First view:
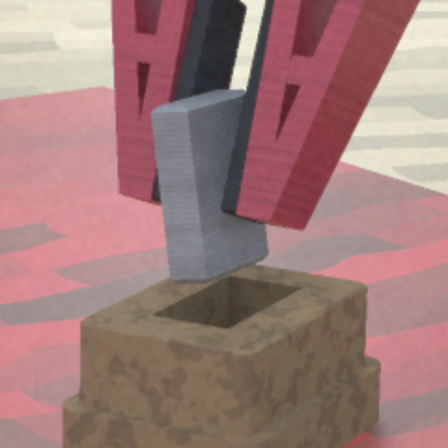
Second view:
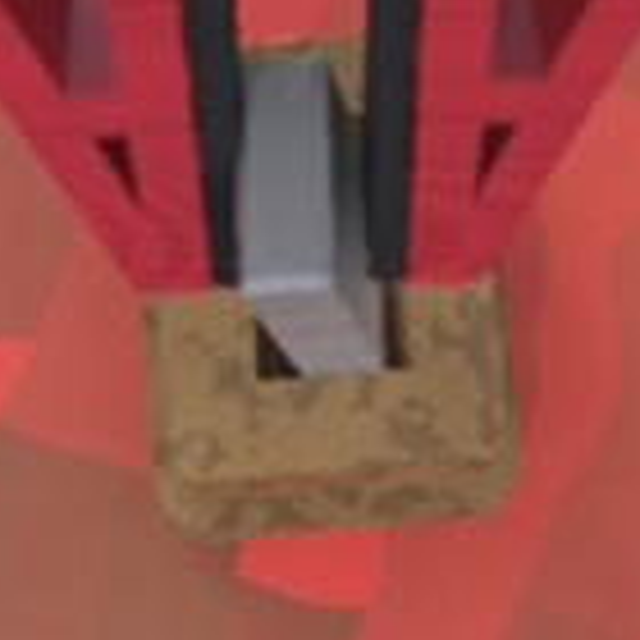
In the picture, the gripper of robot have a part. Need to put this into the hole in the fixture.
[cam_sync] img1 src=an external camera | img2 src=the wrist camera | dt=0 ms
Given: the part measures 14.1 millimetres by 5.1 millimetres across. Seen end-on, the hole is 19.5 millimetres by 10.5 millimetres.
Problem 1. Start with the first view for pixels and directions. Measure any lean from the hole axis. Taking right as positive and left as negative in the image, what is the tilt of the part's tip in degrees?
8°
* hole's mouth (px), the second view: [321, 242]
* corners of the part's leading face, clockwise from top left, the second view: [312, 191], [367, 186], [374, 365], [318, 369]
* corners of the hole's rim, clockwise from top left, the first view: [150, 315], [229, 275], [303, 287], [227, 329]
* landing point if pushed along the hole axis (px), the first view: [220, 311]
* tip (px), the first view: [221, 272]
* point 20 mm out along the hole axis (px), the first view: [232, 142]
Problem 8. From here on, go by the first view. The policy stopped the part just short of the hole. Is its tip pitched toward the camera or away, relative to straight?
Its tip is pitched toward the camera.
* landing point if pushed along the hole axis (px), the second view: [342, 296]
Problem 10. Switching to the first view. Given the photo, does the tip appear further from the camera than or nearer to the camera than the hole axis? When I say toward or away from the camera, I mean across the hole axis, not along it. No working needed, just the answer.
nearer
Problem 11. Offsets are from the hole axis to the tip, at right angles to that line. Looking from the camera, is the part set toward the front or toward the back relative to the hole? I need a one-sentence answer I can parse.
It is set toward the front.
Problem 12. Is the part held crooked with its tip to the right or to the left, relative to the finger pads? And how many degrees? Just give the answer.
right, 10°
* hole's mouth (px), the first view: [228, 301]
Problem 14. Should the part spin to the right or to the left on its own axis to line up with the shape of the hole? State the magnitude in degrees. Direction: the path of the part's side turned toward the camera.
right, 3°
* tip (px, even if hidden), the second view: [343, 276]
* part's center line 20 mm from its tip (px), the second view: [285, 176]
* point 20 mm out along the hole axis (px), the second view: [321, 144]
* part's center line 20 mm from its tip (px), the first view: [202, 108]
